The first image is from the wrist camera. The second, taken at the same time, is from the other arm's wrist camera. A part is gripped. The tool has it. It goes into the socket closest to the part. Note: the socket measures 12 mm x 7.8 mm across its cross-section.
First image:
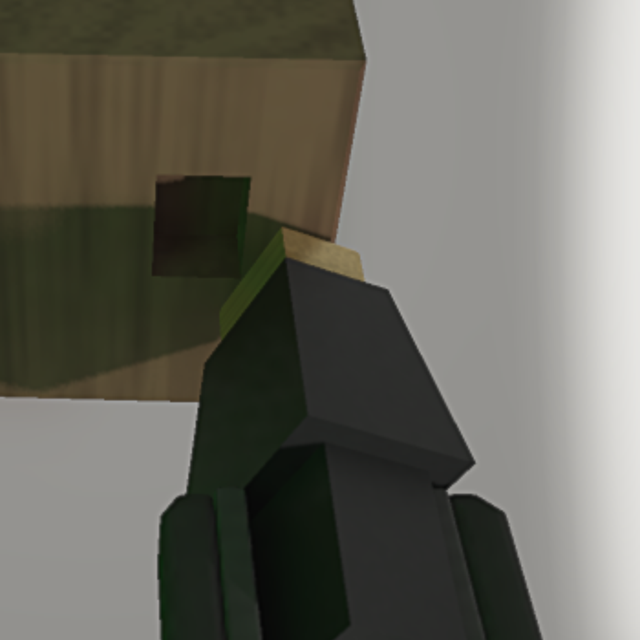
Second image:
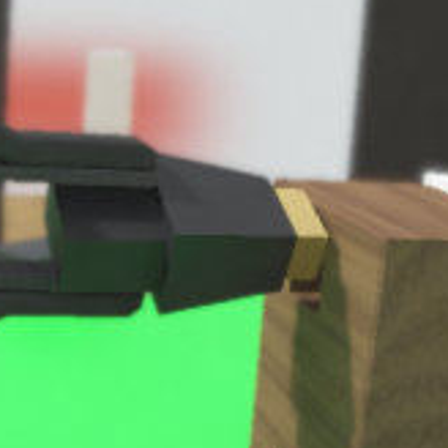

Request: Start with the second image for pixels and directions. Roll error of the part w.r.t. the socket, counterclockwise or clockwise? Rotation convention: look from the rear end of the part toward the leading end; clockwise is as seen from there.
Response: clockwise
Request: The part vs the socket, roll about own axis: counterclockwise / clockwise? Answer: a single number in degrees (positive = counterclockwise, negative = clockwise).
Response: -23
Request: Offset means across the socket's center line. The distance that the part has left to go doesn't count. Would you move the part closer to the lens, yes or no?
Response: No
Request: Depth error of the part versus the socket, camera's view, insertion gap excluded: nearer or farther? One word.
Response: nearer
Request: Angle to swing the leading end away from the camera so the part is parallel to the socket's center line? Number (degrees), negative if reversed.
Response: -1
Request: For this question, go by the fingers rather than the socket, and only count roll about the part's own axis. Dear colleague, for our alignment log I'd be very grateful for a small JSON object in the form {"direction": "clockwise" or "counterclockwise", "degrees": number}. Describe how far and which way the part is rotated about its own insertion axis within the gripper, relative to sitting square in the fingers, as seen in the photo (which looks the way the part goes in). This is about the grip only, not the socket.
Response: {"direction": "clockwise", "degrees": 23}
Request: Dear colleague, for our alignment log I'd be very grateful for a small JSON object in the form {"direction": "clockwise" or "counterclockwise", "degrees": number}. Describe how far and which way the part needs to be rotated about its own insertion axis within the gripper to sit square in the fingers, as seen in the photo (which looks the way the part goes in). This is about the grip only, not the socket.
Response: {"direction": "counterclockwise", "degrees": 23}
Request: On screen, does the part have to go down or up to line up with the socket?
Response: Down
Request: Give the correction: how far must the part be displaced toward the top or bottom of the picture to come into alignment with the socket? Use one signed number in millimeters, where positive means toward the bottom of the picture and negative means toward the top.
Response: +6.4 mm
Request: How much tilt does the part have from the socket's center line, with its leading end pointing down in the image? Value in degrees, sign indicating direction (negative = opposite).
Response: 1
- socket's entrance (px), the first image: (199, 228)
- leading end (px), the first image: (286, 279)
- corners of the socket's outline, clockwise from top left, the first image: (156, 174), (251, 176), (240, 278), (151, 276)
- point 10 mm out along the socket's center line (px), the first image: (203, 316)
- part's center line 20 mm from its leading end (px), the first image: (313, 480)
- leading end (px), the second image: (309, 233)
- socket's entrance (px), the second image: (305, 278)
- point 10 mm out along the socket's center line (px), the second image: (240, 278)
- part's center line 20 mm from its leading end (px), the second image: (172, 230)
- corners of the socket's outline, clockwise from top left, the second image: (293, 242), (323, 263), (318, 316), (289, 292)
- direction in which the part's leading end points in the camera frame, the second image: [0.95, -0.02, 0.30]
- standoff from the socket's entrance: 1.8 mm
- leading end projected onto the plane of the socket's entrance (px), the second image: (321, 234)
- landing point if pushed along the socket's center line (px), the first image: (285, 264)
